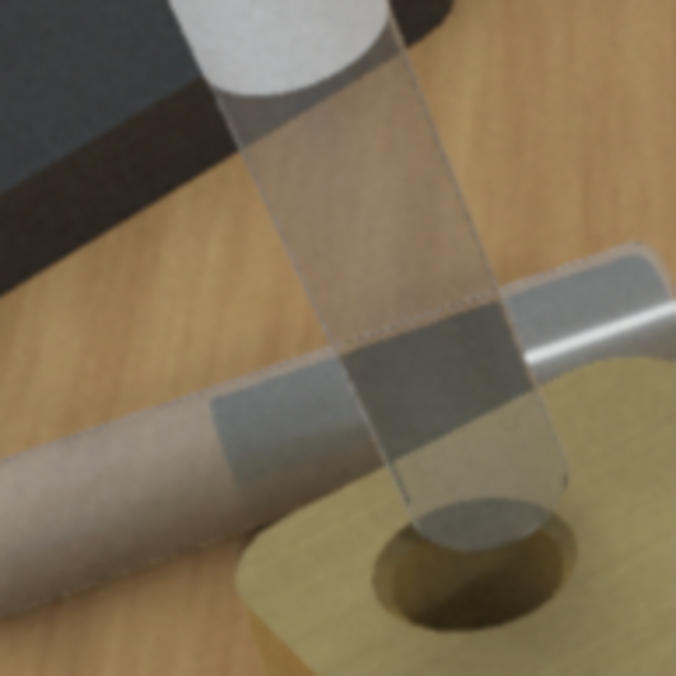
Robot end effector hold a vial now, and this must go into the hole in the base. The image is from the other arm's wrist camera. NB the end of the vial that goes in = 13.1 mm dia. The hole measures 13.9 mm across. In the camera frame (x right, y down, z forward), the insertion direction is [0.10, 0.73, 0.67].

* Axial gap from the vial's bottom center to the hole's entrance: 2.6 mm

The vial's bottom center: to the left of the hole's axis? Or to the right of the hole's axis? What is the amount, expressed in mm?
Right, 2.5 mm

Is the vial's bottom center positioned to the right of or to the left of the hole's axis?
Right
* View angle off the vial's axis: 49 degrees
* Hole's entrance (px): (474, 563)
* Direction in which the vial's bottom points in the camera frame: [0.22, 0.64, 0.73]

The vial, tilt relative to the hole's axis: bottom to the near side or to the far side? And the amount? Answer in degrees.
Far side, 4 degrees

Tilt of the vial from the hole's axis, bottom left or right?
Right
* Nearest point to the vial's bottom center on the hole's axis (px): (468, 537)
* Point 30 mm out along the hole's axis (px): (399, 240)

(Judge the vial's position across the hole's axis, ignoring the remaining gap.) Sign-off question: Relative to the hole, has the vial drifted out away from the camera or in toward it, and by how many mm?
Out away from the camera, 4.5 mm

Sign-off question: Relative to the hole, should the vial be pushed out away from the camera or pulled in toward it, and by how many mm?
In toward the camera, 4.5 mm
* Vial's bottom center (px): (492, 496)
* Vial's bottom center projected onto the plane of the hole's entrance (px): (498, 522)
